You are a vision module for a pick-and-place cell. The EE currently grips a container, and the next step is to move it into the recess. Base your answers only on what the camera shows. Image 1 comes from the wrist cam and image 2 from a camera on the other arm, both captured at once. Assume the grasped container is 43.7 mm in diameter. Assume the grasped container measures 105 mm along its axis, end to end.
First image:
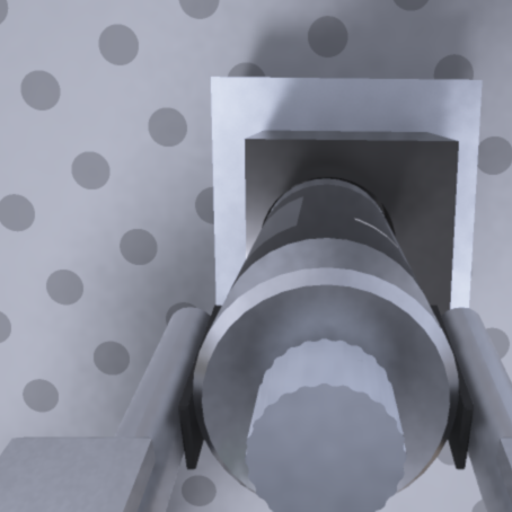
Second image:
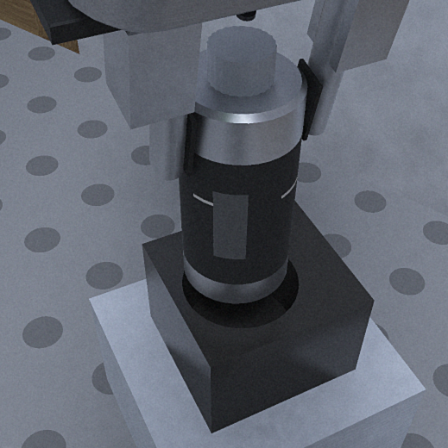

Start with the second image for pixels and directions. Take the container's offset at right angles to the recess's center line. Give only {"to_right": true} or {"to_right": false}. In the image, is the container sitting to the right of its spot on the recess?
{"to_right": false}

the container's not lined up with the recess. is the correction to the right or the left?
to the right

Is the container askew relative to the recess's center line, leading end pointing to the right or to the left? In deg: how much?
0°

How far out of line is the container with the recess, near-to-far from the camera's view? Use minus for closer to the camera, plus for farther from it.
+3.1 mm

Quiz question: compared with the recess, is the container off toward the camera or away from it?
Away from it
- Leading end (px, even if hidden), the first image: (326, 238)
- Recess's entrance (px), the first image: (327, 244)
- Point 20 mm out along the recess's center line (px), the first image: (328, 262)
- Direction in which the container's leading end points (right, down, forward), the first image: [0.00, -0.15, 0.99]
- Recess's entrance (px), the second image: (240, 281)
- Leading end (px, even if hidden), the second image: (235, 266)
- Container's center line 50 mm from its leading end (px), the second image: (238, 177)
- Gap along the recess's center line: 6.1 mm
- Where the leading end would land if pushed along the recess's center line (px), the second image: (235, 275)
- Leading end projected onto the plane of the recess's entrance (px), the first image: (326, 234)
